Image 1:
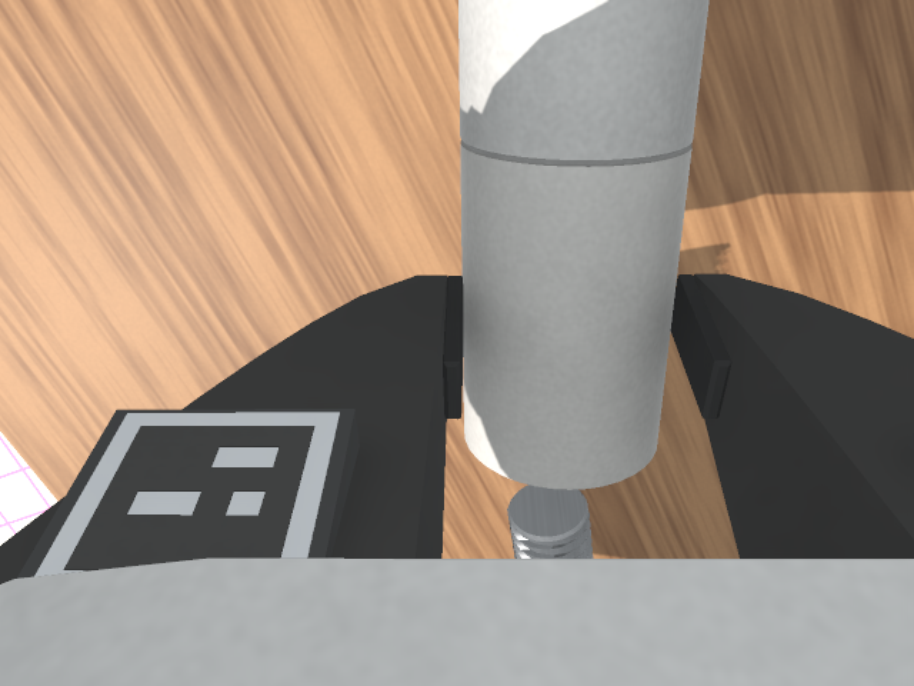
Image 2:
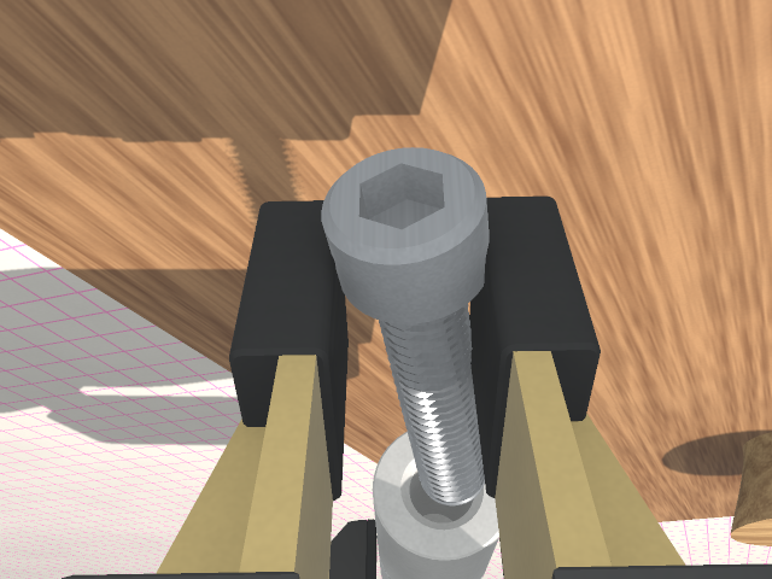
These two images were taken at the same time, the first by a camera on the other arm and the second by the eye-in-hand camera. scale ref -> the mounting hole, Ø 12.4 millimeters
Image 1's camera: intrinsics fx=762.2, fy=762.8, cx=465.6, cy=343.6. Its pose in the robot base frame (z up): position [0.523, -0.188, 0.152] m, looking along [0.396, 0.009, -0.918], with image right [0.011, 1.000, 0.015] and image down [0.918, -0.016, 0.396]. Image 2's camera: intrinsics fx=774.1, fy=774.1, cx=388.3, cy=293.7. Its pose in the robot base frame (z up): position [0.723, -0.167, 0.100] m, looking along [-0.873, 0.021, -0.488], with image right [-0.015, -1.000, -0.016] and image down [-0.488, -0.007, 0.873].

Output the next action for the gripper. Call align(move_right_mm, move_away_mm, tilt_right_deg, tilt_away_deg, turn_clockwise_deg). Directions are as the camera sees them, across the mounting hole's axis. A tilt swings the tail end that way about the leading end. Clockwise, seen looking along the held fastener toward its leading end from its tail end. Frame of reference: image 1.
align(1.2, 1.7, -7, -9, 0)
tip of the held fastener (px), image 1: [547, 507]
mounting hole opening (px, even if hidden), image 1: [559, 433]
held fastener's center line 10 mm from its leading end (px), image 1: [553, 553]
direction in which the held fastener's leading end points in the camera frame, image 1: [-0.15, -0.82, -0.56]
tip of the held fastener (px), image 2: [453, 475]
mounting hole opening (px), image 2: [442, 487]
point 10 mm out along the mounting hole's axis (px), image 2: [444, 470]
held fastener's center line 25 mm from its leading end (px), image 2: [439, 399]
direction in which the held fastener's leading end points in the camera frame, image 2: [0.15, 0.64, 0.75]
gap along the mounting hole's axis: 11.5 mm
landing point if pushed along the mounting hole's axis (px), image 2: [449, 495]
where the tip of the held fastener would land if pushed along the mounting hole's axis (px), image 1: [550, 439]
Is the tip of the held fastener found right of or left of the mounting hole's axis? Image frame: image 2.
right
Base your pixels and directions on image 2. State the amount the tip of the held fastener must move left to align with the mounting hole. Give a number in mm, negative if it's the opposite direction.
1.7
